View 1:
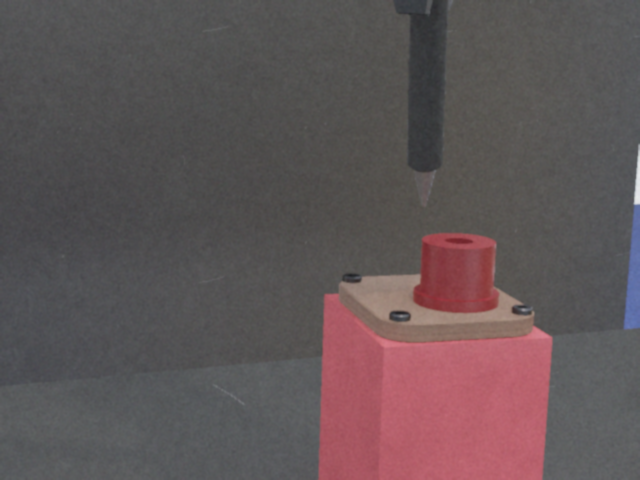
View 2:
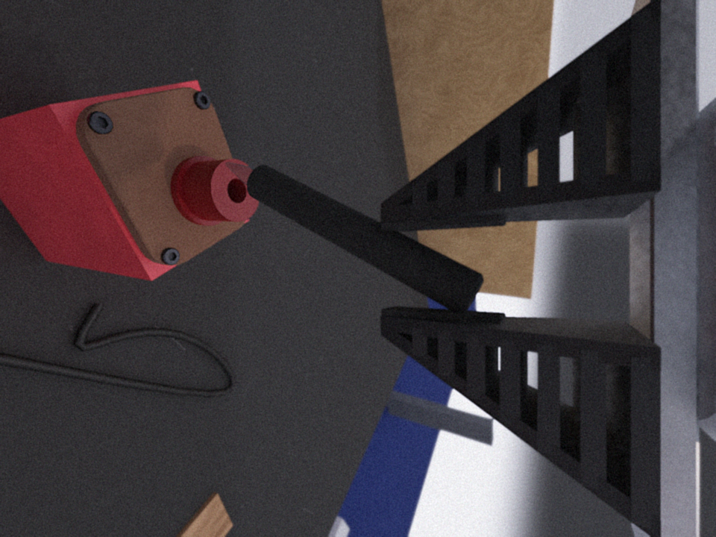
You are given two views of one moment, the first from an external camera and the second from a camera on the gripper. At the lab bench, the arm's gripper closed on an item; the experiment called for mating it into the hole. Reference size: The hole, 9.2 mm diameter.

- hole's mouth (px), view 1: (459, 240)
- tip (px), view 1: (423, 205)
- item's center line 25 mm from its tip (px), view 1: (425, 137)
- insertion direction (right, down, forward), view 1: [-0.03, 0.98, 0.21]
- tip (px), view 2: (227, 164)
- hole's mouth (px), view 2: (237, 190)
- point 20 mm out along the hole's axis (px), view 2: (277, 190)
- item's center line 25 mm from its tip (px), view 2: (281, 193)
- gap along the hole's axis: 9 mm
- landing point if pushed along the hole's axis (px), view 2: (208, 165)
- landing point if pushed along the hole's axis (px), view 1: (422, 233)
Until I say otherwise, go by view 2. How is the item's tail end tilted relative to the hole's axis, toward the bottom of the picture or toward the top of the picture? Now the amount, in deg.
22 deg down
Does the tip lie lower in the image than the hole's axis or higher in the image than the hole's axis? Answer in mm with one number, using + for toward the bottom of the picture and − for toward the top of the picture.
-9
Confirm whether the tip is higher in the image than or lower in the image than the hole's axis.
higher
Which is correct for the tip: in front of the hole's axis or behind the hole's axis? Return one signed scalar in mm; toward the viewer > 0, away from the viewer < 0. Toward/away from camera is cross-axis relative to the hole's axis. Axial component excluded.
11
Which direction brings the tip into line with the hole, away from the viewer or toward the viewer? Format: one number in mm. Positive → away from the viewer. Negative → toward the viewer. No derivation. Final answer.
11
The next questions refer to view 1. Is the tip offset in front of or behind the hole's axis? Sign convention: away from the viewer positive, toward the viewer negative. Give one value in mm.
8
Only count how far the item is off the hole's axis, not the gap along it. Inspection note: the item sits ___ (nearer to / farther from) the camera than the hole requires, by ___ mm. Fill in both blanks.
Farther from, 8 mm
